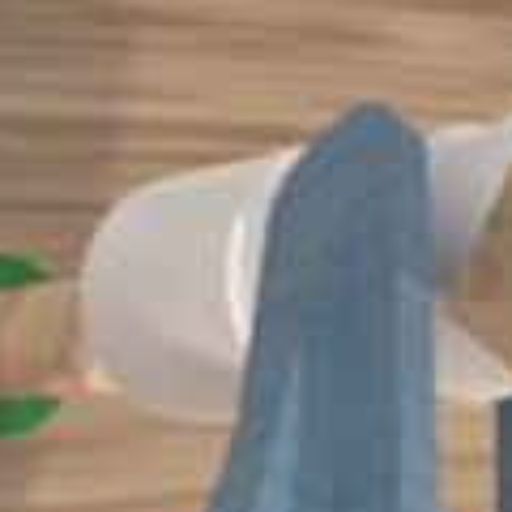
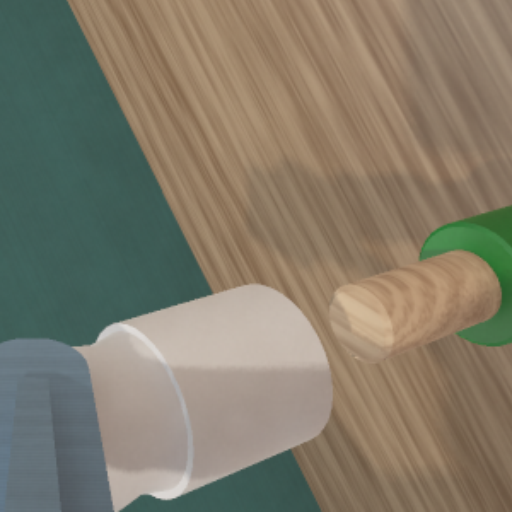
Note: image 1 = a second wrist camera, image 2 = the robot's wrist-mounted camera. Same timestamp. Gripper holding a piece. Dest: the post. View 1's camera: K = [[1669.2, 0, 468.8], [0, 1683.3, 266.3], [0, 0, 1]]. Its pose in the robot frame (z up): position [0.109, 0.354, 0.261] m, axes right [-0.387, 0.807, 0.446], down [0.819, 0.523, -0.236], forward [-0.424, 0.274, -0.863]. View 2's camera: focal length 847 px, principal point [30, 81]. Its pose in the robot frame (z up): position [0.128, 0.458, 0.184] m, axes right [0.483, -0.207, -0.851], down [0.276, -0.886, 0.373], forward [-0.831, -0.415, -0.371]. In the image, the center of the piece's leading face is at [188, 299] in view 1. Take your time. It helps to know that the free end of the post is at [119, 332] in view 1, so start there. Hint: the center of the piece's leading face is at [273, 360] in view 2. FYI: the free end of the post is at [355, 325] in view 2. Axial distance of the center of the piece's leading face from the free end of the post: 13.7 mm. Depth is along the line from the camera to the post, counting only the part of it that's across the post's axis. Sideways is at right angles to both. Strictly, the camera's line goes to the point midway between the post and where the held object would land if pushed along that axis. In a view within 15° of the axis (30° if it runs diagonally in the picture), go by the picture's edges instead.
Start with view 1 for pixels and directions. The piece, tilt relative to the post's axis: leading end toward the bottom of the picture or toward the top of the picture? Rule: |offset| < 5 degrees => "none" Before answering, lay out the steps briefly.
Leading end at [188, 299]
30 mm back along its center line: [418, 270]
If it were straight, that would be at [418, 270]
The difference has a component of 0.0 px toward the top of the picture
At about 14.6 px/mm, that's 0.0 / 14.6 = 0.0 mm
Its back end leans asin(0.0 / 30) = 0° that way
=> none
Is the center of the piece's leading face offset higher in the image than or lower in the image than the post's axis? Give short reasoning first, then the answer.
Leading end at [188, 299], post at [119, 332]
Gap along the axis ≈ 13.7 mm
Pushed straight on, it lands at [107, 309]
Its miss has a component of 23.8 px toward the top of the picture
Scale that way ≈ 11.34 px/mm
Offset = 23.8 / 11.34 = 2.1 mm
=> Higher
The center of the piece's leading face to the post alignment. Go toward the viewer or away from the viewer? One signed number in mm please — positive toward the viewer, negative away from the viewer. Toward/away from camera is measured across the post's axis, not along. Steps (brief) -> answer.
View 1: leading end at [188, 299], post at [119, 332]
View 2: leading end at [273, 360], post at [355, 325]
Let g be the gap along the axis, d the offset away from view 1's camera, and s the offset downward in view 1
s ≈ -2.1 mm
In view 1 it looks 5.8 mm out along the axis: 0.49 g + 0.87 d + 0.01 s = 5.8
In view 2 it looks 11.3 mm out along the axis: 0.71 g - 0.06 d - 0.7 s = 11.3
Solving: g = 13.8 mm, d = -1.1 mm
=> -1.1
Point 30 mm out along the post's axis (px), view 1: [316, 311]
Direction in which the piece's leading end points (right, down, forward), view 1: [-0.65, 0.08, 0.75]
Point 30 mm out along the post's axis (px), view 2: [179, 387]
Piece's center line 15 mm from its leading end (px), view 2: [181, 393]
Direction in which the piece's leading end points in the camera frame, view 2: [0.87, -0.11, 0.47]
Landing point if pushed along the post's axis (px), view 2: [347, 334]
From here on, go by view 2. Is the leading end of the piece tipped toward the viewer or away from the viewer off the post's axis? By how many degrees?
0 degrees
